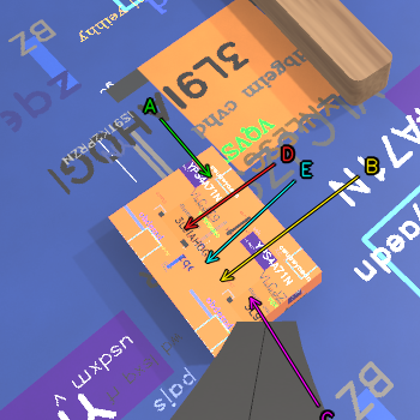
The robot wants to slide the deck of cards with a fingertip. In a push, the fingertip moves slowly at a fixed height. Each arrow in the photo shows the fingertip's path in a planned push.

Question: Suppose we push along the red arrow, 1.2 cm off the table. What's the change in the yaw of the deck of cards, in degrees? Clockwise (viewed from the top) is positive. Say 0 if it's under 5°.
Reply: -37

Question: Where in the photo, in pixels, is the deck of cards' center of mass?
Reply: (215, 249)

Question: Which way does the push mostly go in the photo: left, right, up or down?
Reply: left

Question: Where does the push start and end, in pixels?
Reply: From (274, 164) to (186, 227)
